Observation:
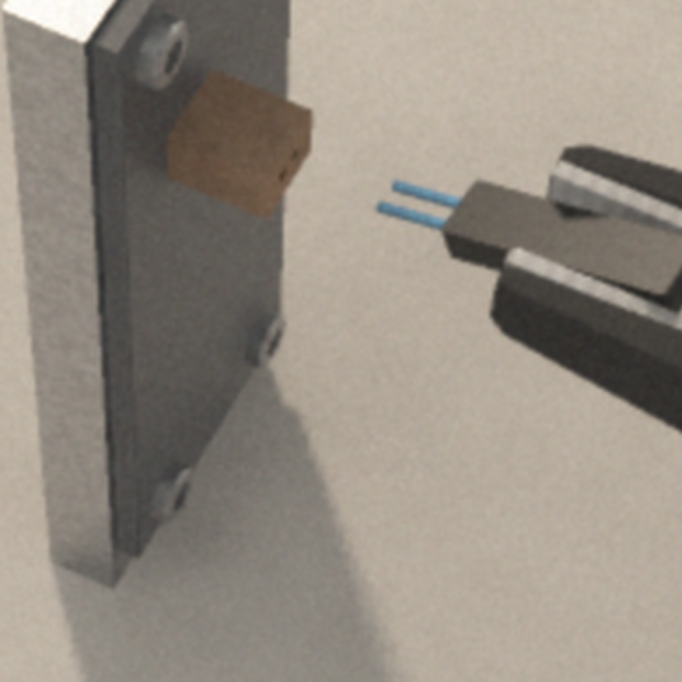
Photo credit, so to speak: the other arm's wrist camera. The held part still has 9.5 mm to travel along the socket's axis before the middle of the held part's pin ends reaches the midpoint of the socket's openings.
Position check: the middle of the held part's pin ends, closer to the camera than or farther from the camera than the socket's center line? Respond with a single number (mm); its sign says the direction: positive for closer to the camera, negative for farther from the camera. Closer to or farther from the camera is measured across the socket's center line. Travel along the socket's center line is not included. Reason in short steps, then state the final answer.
Tip at [386, 196], socket at [289, 165]
Gap along the axis ≈ 9.5 mm
Pushed straight in, it lands at [287, 154]
Its miss has a component of 6.1 px closer to the camera
Scale that way ≈ 2.94 px/mm
Offset = 6.1 / 2.94 = 2.1 mm
Answer: +2.1
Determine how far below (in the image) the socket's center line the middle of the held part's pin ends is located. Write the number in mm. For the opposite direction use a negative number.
-0.7
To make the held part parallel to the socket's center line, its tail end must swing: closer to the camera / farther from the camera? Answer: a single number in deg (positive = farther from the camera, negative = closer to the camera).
+19
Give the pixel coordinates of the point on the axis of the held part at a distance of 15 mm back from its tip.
[533, 238]
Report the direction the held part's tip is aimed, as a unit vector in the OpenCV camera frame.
[-0.83, -0.25, 0.50]
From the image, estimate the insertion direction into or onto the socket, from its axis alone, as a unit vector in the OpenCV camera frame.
[-0.91, -0.38, 0.19]
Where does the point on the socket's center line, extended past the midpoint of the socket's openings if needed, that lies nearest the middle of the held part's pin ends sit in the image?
[388, 206]
